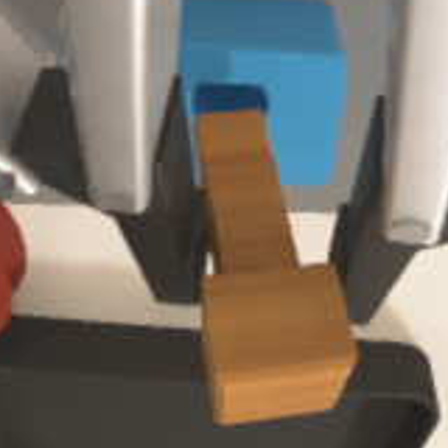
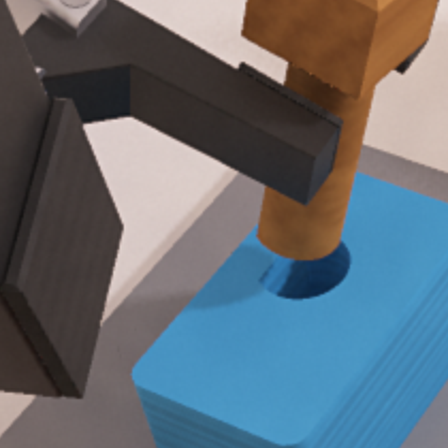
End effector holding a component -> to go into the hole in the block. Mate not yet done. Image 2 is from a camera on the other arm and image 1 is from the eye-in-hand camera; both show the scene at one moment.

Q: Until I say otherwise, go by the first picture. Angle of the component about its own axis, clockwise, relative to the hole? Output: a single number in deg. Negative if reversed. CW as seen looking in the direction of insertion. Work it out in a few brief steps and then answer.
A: Across its tip, its midline runs from (191, 129) to (264, 124)
Matched to the hole, that would run from (191, 129) to (264, 124)
So it's rolled about 0°
Final answer: 0
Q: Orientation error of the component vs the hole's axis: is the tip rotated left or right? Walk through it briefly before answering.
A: Tip at (228, 126)
50 mm back along its center line: (278, 378)
If it were straight, that would be at (214, 340)
The difference has a component of 69.4 px right
At about 7.29 px/mm, that's 69.4 / 7.29 = 9.5 mm
Its rear end leans asin(9.5 / 50) = 11° that way, so its tip points left
Final answer: left
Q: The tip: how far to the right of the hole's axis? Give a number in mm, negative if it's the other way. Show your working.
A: Tip at (228, 126), hole at (229, 104)
Gap along the axis ≈ 7.9 mm
Pushed straight in, it lands at (230, 105)
Its miss has a component of 0.6 px right
Scale that way ≈ 5.13 px/mm
Offset = 0.6 / 5.13 = 0.1 mm
Final answer: 0.1
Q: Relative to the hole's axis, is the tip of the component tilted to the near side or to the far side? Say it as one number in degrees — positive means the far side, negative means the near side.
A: -13
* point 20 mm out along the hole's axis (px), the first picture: (225, 164)
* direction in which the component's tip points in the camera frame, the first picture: [-0.18, -0.85, 0.50]
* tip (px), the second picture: (297, 229)
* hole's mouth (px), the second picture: (303, 264)
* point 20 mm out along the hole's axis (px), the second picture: (284, 173)
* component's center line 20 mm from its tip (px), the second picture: (317, 131)
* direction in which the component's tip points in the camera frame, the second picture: [-0.25, 0.67, 0.70]
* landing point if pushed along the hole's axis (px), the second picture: (304, 264)
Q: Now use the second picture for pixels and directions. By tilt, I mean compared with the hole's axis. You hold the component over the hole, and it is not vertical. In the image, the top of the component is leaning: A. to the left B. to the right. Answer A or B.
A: B
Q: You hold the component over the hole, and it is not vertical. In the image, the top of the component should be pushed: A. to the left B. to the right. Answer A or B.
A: A
